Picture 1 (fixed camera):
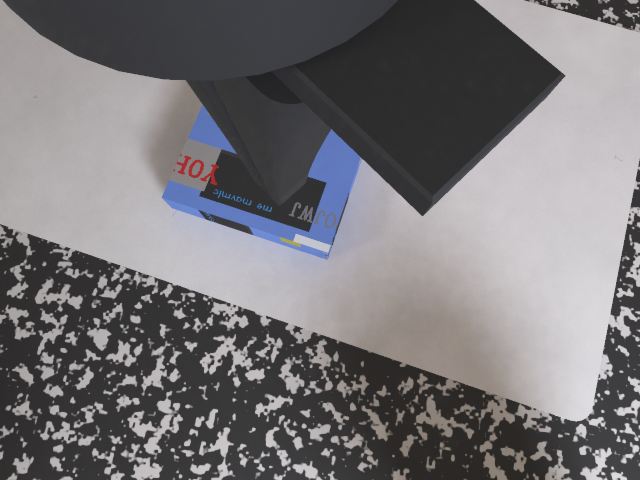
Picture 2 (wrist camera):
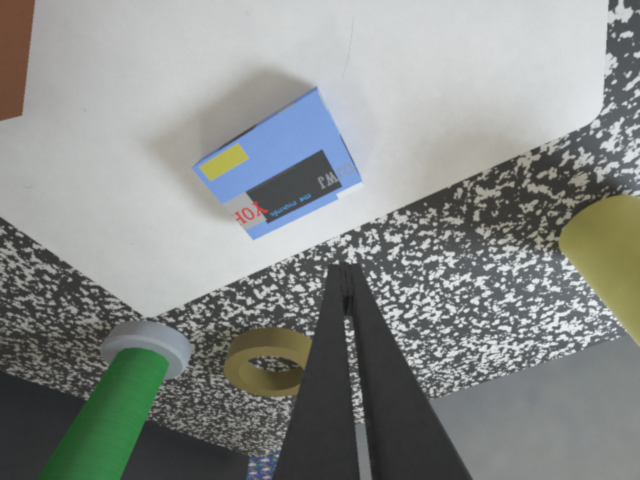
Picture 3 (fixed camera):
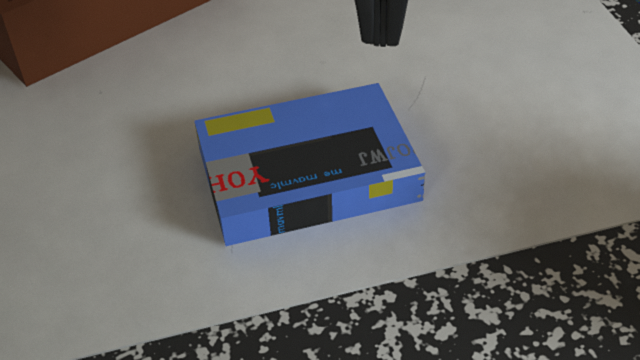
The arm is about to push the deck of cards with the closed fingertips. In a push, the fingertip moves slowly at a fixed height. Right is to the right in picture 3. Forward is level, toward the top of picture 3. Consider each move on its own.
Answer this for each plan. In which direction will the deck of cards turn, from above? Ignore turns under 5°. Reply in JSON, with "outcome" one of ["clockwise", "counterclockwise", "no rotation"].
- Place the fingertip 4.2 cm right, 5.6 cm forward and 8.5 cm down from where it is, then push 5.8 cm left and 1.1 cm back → {"outcome": "counterclockwise"}
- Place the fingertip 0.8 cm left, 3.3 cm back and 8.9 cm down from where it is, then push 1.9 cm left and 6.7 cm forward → {"outcome": "counterclockwise"}
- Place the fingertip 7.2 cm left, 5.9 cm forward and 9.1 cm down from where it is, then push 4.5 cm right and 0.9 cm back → {"outcome": "clockwise"}
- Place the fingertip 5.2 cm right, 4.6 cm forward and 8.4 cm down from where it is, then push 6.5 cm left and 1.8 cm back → {"outcome": "no rotation"}
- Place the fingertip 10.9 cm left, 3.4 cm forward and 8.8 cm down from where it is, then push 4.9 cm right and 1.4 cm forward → {"outcome": "clockwise"}
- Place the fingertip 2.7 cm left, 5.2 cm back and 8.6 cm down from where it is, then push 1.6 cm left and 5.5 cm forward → {"outcome": "clockwise"}
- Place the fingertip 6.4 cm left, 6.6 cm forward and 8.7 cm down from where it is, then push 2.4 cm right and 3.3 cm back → {"outcome": "no rotation"}
